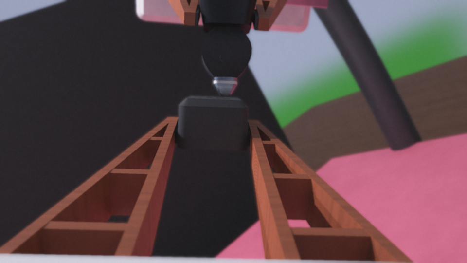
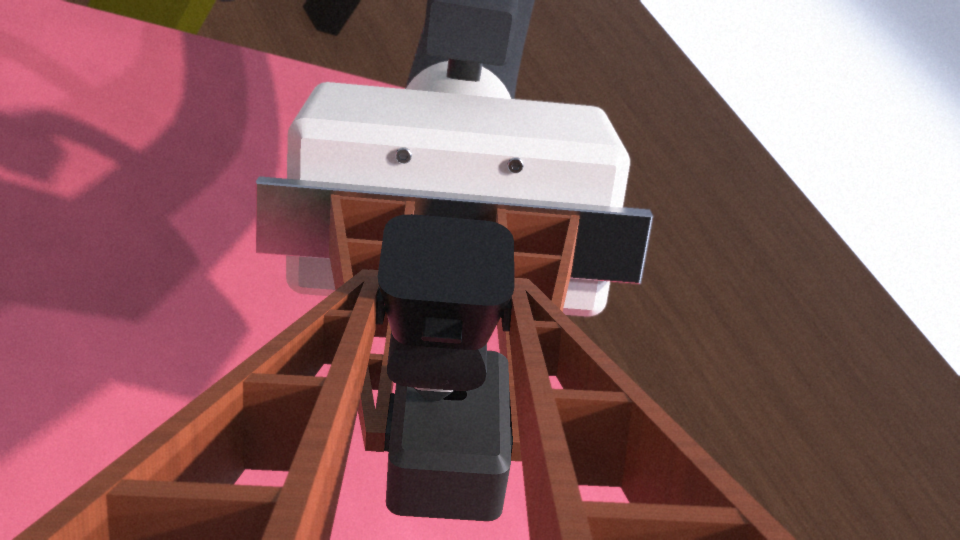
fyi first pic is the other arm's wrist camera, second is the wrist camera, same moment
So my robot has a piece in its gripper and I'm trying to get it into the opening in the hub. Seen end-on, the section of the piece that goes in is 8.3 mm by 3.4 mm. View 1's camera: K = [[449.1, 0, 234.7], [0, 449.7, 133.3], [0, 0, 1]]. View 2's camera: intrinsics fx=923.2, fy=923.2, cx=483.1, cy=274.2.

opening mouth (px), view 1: (218, 98)
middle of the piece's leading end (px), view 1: (225, 96)
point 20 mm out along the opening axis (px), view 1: (220, 40)
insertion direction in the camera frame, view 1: [-0.04, 0.99, 0.11]
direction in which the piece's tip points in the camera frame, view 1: [-0.03, 1.00, -0.03]
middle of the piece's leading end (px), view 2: (432, 397)
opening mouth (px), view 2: (445, 393)
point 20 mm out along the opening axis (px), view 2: (453, 314)
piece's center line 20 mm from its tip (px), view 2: (440, 329)
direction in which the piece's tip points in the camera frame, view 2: [-0.10, 0.69, 0.71]
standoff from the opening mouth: 1 mm
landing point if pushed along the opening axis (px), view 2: (432, 400)
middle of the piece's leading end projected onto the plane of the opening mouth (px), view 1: (224, 98)

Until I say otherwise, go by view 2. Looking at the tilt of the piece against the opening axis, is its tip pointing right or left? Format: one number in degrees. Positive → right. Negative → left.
-1

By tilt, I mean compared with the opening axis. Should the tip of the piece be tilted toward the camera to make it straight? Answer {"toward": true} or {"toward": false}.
{"toward": true}

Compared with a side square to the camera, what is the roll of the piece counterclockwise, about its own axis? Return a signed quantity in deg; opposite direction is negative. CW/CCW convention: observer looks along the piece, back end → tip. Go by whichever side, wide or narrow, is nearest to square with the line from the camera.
2

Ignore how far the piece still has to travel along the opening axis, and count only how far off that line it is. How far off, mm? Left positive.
2 mm

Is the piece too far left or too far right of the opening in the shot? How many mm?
Left, 2 mm

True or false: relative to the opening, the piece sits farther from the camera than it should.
False

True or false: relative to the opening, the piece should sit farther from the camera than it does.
True
